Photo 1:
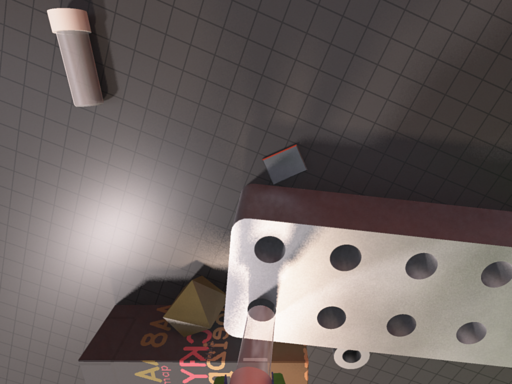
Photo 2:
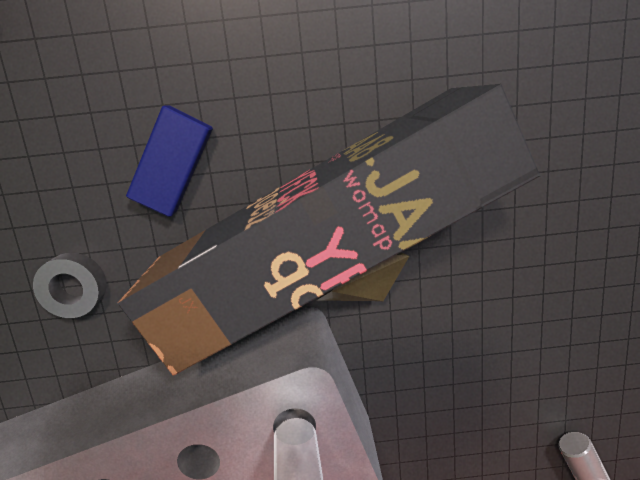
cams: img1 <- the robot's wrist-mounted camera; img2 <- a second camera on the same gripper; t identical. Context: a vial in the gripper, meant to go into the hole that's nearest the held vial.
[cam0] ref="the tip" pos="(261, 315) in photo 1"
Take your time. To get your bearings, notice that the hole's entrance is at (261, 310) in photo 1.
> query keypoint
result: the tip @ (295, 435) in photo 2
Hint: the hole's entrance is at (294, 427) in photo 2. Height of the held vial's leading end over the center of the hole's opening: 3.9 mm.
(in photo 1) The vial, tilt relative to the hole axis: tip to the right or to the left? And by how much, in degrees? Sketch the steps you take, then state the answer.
Tip at (261, 315)
30 mm back along its center line: (253, 369)
If it were straight, that would be at (259, 367)
The difference has a component of 6.1 px to the left
At about 2.4 px/mm, that's 6.1 / 2.4 = 2.5 mm
Its rear end leans asin(2.5 / 30) = 5° that way, so its tip points to the right
=> 5° right

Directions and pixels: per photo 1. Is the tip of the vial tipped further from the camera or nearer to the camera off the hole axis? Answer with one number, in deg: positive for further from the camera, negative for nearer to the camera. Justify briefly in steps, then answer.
If it were straight, the vial would be seen about 43° from end-on
It's seen about 45° from end-on
Its rear end leans 45 - 43 = 2° further from the camera, so its tip points nearer to the camera
=> -2
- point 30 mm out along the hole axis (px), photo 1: (259, 360)
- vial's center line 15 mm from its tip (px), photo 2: (297, 465)
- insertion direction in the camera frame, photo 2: [-0.05, -0.28, 0.96]
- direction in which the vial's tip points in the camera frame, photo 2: [-0.10, -0.21, 0.97]
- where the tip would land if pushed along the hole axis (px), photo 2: (295, 427)
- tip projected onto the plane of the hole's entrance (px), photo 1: (261, 309)
